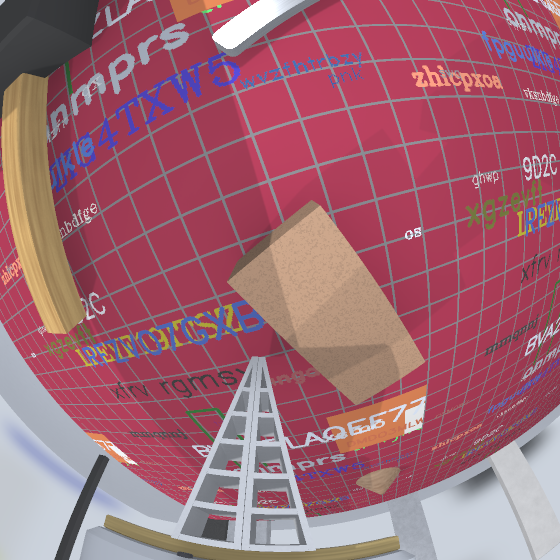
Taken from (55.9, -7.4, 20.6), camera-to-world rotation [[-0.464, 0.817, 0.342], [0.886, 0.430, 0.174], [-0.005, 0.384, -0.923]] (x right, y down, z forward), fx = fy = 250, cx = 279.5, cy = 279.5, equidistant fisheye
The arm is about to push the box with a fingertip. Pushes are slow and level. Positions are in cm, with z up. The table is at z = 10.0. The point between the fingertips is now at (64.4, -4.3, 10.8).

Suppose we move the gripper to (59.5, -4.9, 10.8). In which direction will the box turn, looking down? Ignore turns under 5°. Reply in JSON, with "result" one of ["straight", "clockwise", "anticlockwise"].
{"result": "clockwise"}

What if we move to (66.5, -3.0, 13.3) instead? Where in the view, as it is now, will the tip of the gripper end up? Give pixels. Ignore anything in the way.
(260, 431)
